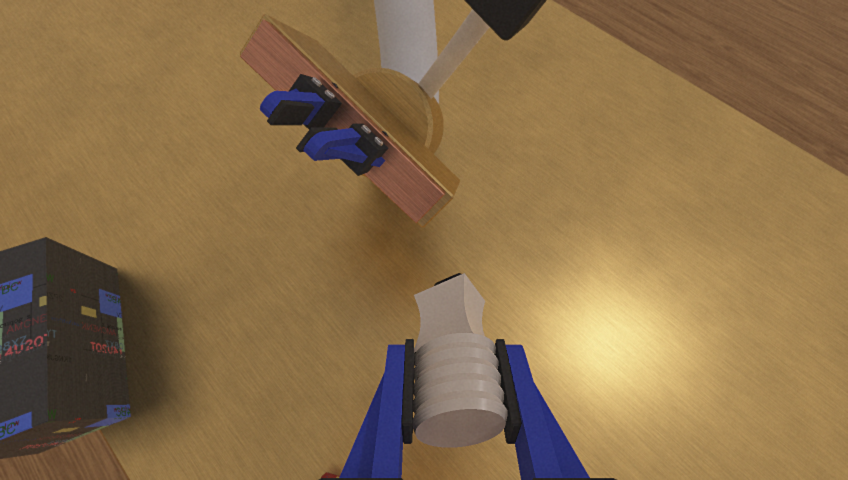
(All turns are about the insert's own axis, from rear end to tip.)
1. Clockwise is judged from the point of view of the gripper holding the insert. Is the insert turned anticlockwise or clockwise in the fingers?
Anticlockwise
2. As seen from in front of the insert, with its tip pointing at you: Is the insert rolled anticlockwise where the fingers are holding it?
No
